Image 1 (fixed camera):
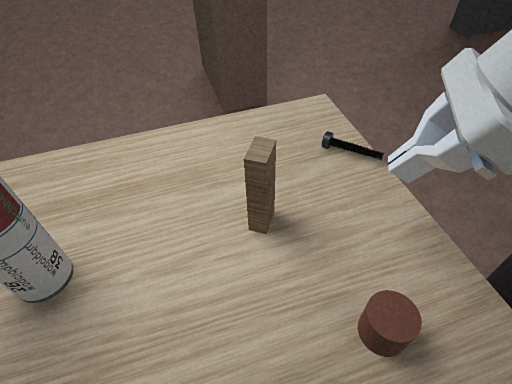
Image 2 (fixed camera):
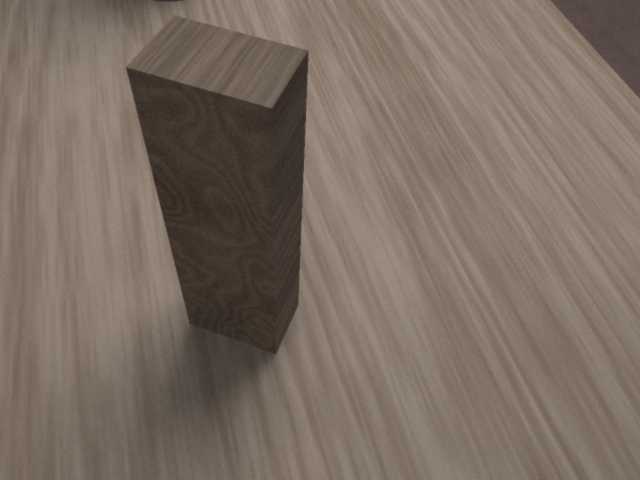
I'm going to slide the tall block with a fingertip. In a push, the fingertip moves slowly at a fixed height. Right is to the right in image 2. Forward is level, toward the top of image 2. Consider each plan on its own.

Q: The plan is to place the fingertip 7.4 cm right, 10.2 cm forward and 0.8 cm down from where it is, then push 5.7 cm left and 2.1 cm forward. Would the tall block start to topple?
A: Yes

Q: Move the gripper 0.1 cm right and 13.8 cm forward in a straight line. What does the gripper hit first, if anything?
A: The tall block

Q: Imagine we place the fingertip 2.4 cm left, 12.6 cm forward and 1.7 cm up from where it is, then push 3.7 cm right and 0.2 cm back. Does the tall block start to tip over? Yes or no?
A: Yes

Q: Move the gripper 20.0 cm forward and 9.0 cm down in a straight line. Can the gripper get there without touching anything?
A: No.

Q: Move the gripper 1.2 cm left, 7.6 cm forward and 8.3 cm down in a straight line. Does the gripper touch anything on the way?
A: Yes

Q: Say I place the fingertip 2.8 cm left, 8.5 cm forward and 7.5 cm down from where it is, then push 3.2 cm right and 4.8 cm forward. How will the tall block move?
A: It slides, and turns clockwise by about 45° (seen from above).
